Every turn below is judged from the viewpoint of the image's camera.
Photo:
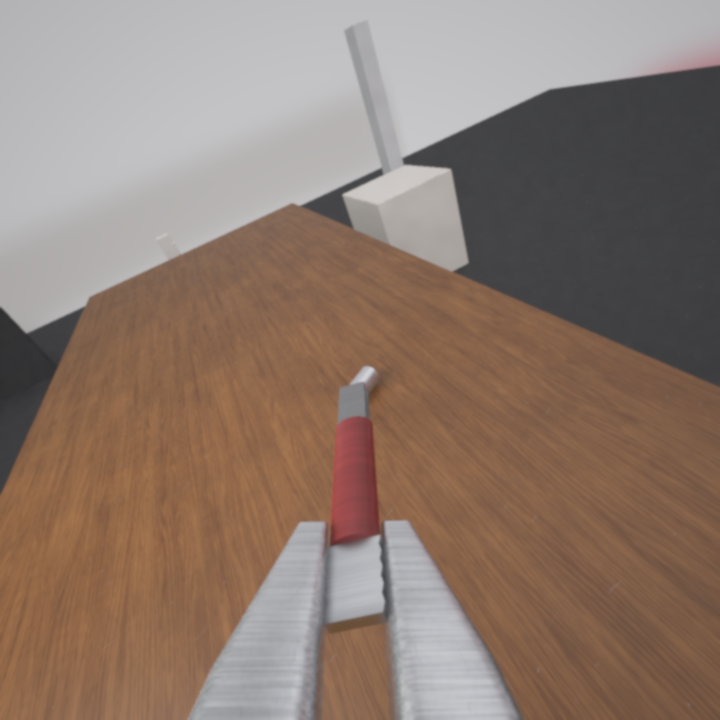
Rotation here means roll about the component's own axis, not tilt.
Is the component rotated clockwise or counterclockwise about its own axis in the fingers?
counterclockwise
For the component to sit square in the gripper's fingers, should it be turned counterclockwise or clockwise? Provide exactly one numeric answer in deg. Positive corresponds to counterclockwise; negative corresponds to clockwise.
-19
